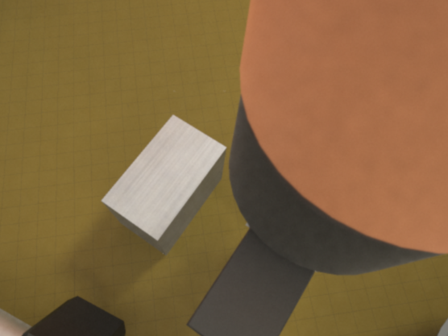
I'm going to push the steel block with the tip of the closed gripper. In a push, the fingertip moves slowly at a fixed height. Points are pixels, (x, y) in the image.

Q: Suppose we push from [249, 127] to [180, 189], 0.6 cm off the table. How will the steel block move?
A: It slides along with almost no turn.
